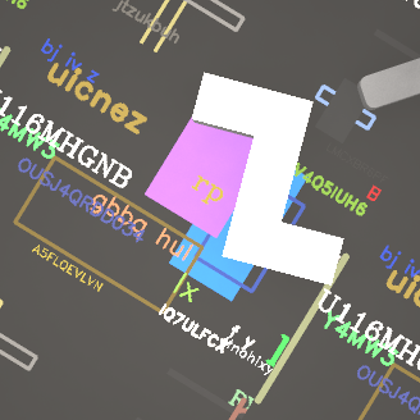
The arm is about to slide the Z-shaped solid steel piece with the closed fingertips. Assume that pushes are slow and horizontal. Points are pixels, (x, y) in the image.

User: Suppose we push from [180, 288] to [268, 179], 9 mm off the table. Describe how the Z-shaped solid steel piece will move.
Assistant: It slides, and turns counterclockwise by about 25° (seen from above).
